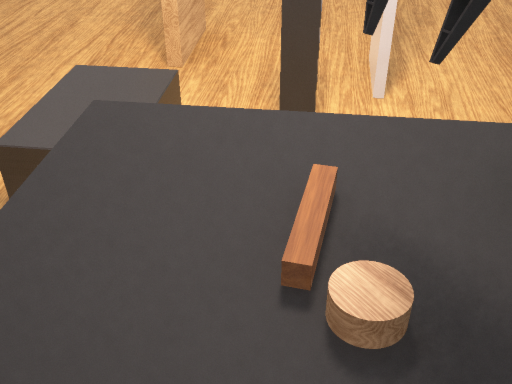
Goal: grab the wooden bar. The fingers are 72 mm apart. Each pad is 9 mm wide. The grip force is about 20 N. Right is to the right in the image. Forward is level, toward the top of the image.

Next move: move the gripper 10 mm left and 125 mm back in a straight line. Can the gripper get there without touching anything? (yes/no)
yes
